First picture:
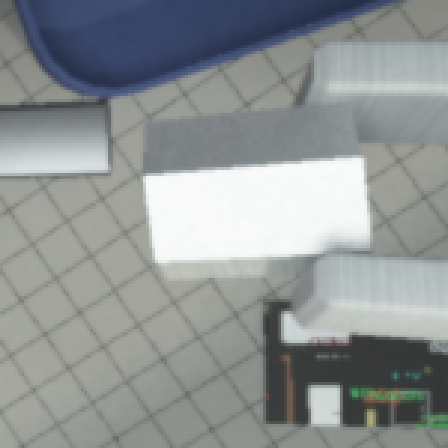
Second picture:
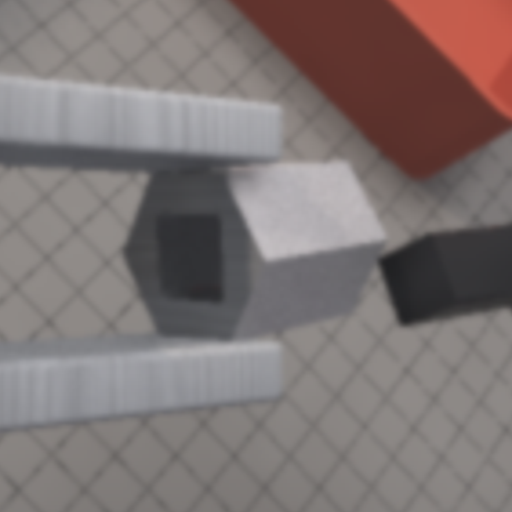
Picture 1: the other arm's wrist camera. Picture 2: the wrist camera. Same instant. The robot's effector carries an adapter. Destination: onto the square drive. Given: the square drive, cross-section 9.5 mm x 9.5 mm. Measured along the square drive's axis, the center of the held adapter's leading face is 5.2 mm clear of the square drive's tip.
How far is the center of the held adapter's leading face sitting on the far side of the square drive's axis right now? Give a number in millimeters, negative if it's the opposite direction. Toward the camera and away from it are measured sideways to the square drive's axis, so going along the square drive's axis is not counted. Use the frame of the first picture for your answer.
9.4
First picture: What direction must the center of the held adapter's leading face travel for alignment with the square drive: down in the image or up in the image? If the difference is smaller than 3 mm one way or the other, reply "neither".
Up
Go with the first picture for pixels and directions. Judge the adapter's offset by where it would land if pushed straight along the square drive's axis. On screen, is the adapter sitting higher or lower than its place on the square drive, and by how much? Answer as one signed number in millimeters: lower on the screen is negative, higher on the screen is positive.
-8.8 mm
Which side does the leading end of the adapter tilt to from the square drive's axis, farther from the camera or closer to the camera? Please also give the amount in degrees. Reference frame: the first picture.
6° farther
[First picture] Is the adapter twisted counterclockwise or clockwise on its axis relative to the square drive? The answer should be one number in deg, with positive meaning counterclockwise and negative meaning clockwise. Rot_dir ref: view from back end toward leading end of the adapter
-24
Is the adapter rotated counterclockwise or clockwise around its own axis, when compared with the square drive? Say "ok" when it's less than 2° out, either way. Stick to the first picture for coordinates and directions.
Clockwise
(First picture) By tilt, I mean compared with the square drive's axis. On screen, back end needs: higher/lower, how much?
Lower, 4°
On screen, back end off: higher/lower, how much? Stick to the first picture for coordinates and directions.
Higher, 4°
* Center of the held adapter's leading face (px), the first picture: [155, 201]
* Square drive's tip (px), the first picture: [109, 136]
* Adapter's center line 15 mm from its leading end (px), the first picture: [278, 192]
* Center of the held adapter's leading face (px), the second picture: [315, 237]
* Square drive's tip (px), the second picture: [415, 280]
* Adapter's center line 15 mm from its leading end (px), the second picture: [240, 249]
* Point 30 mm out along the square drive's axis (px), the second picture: [237, 306]
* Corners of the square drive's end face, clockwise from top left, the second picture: [375, 258], [430, 230], [457, 304], [400, 329]
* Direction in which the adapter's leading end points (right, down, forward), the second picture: [0.69, -0.11, 0.72]
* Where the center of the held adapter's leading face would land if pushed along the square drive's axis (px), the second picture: [342, 234]
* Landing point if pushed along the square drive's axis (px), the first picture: [115, 202]
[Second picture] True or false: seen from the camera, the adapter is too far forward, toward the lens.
False
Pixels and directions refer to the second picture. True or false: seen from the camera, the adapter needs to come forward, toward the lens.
True
